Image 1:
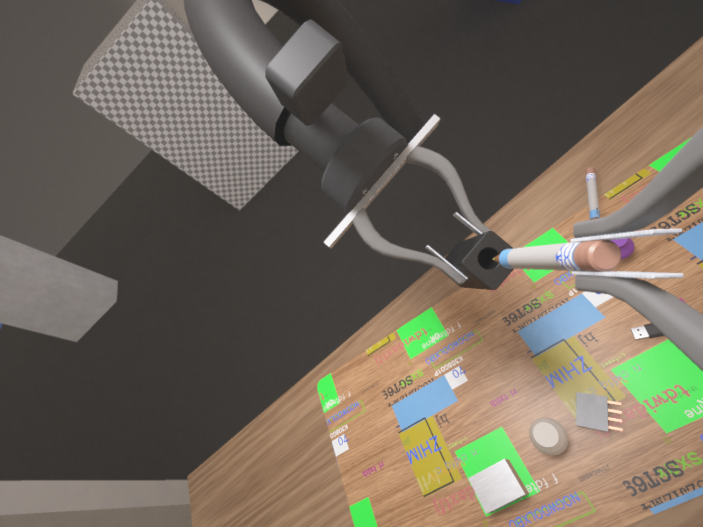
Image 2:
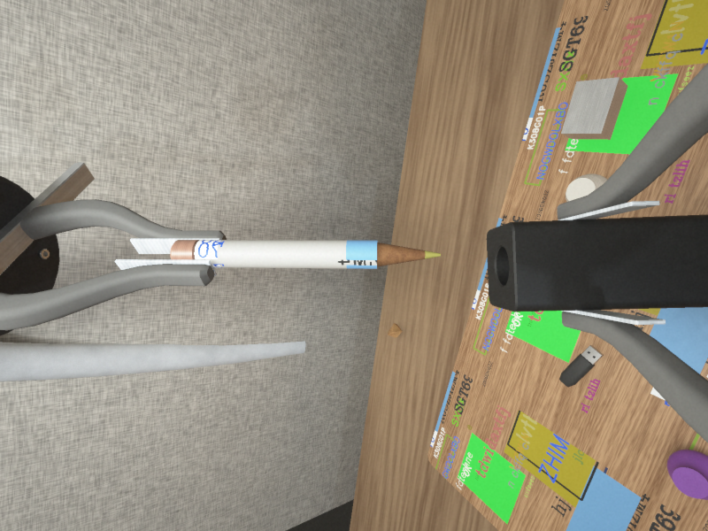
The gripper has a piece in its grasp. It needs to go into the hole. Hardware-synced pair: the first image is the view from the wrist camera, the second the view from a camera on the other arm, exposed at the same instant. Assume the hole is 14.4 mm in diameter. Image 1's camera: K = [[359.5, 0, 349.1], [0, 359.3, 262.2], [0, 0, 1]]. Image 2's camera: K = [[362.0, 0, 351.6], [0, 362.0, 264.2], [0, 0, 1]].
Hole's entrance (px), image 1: (489, 258)
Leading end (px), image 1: (493, 259)
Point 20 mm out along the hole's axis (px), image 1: (500, 256)
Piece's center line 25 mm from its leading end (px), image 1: (510, 258)
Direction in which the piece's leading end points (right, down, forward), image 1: [0.04, 0.00, 1.00]
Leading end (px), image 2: (440, 254)
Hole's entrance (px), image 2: (501, 266)
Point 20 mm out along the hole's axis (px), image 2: (446, 267)
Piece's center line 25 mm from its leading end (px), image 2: (372, 254)
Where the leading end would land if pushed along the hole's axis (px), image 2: (503, 252)
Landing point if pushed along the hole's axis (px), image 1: (481, 261)
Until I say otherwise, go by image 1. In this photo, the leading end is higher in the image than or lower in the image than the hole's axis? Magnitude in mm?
0.8 mm lower
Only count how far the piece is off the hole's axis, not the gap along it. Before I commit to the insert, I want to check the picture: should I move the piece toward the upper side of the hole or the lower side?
Move it toward the upper side in the picture.
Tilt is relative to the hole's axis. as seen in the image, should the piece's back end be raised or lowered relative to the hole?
it should be raised.
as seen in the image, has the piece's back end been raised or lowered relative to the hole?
it's been lowered.
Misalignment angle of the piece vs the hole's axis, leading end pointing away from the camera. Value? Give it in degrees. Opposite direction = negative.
0.9
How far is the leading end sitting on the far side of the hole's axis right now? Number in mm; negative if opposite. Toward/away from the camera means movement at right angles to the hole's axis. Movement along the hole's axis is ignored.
-5.7
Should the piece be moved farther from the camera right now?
Yes
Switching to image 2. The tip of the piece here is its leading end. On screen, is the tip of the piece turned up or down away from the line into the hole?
down
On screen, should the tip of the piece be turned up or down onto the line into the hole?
up
